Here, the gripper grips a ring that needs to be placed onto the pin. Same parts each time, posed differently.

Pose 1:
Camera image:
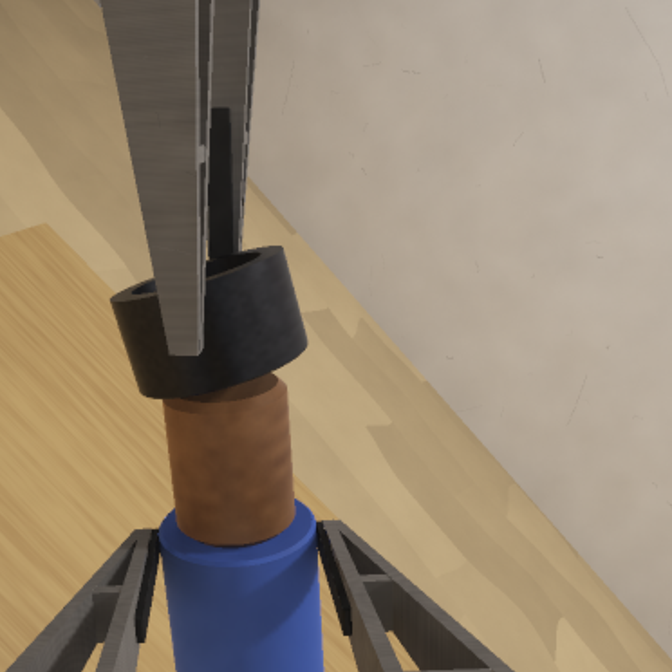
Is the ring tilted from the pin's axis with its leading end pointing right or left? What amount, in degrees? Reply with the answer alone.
right, 11°
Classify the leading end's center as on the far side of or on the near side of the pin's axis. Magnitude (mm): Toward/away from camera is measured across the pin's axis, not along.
0.0 mm
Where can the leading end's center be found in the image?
[223, 366]
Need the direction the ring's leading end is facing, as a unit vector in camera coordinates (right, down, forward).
[0.29, 0.92, 0.25]

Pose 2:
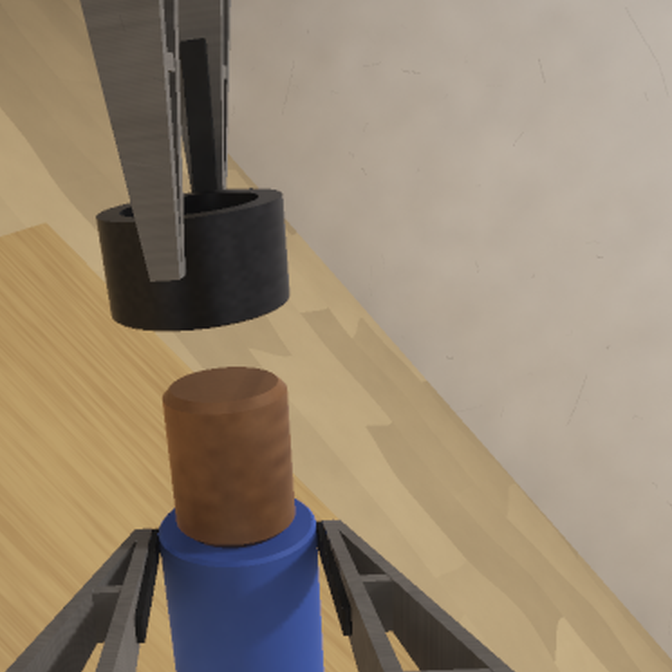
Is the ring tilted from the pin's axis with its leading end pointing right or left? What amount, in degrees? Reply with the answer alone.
right, 1°
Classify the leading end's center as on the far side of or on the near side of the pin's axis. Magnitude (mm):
far side, 0.4 mm
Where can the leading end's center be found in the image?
[200, 304]
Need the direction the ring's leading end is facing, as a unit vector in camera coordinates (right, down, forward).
[0.12, 0.93, 0.36]

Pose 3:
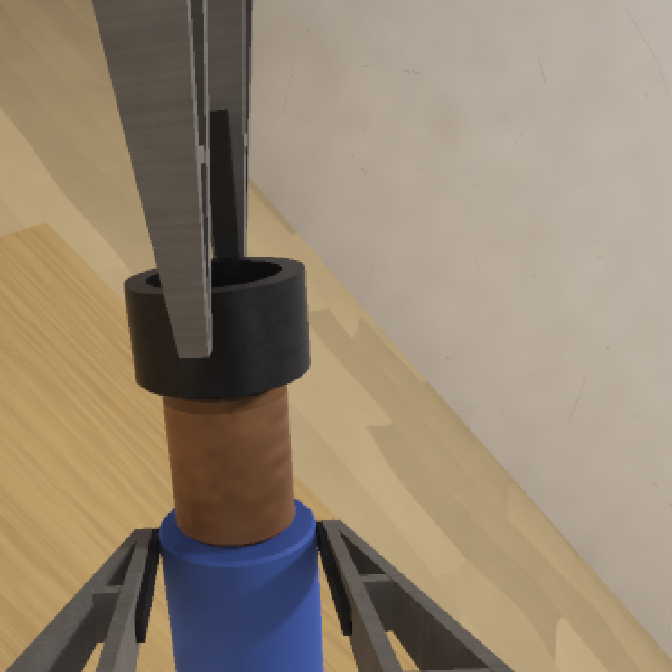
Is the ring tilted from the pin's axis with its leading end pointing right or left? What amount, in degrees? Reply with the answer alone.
0°
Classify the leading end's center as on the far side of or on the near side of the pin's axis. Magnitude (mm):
0.0 mm
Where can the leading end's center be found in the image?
[222, 370]
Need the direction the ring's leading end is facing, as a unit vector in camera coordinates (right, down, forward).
[0.11, 0.94, 0.33]

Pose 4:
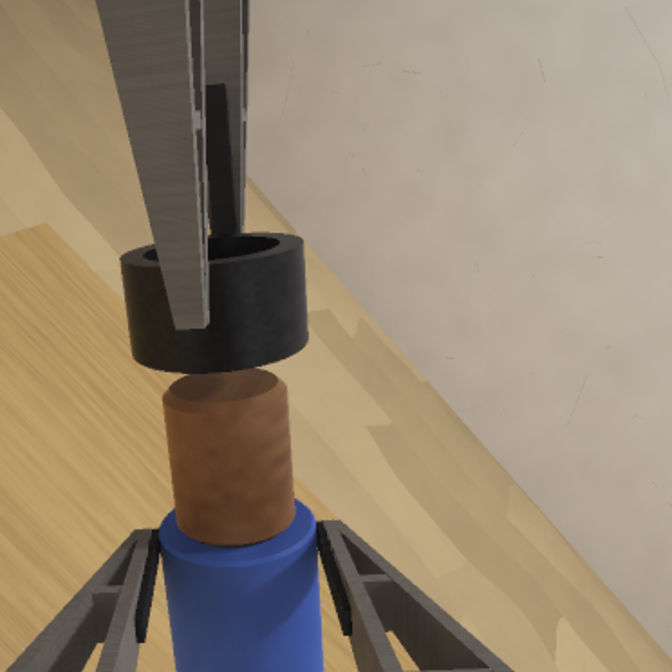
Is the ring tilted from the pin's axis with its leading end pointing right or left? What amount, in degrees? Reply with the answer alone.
0°
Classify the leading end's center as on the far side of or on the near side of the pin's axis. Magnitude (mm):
0.0 mm
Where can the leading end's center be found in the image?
[219, 346]
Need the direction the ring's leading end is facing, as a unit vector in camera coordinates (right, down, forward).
[0.10, 0.94, 0.33]

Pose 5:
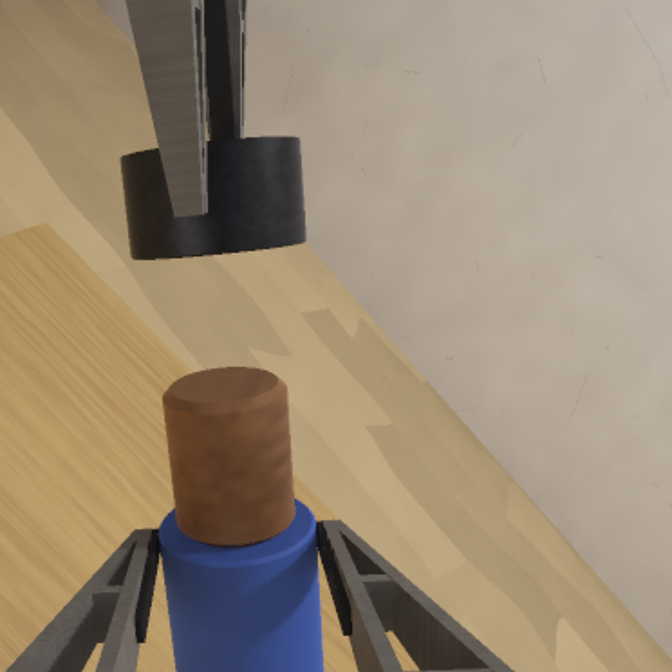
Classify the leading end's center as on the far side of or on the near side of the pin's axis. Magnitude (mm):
far side, 5.8 mm
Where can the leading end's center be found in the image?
[218, 250]
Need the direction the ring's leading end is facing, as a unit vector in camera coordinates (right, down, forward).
[0.10, 0.97, 0.22]

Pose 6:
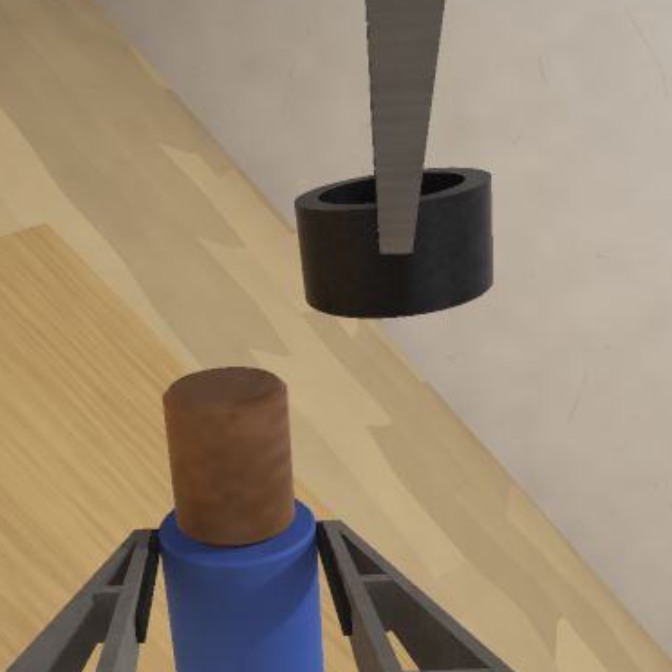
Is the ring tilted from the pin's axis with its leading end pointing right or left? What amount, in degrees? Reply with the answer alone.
right, 3°
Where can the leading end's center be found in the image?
[396, 289]
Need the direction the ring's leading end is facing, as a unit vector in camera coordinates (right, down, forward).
[0.17, 0.91, 0.38]
